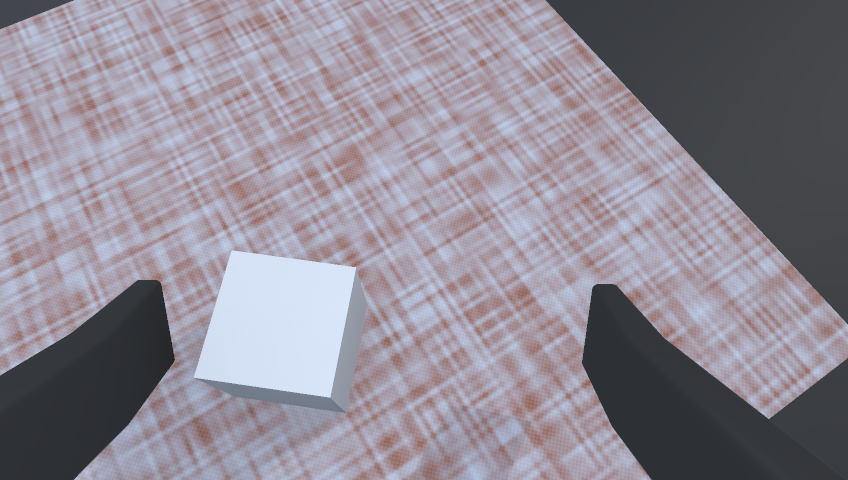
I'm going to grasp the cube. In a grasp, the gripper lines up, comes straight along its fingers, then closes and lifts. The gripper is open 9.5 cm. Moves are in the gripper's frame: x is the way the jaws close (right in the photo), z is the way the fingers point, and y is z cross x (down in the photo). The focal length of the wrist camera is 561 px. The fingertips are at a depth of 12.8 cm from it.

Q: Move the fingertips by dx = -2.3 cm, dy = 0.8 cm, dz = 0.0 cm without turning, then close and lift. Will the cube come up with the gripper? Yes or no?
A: Yes
